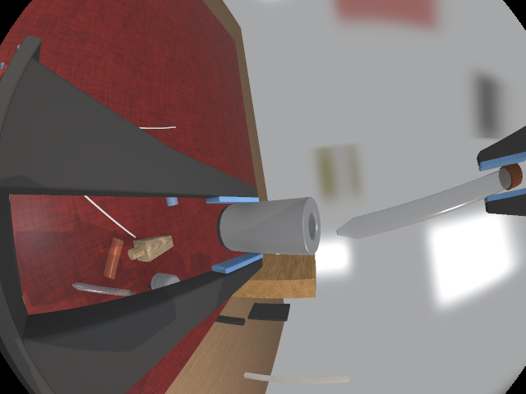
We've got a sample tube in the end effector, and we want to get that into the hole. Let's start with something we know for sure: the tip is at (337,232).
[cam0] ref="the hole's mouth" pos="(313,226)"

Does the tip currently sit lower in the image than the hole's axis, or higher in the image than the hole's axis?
lower
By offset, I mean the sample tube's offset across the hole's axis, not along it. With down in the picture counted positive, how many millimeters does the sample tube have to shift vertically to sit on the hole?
-3.4 mm
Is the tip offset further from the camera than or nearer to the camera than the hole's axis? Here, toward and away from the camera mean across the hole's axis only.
nearer
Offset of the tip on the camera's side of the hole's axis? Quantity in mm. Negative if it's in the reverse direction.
2.8
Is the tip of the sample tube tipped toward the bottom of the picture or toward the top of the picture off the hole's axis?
down
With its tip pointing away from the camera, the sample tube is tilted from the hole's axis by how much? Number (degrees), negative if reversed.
0
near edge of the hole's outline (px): (309,225)
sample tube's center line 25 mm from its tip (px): (393,218)
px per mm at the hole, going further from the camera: 0.6
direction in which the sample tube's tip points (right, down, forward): [-0.85, 0.26, 0.46]
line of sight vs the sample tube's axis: 81 deg
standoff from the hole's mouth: 11.6 mm
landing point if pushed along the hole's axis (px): (311,233)
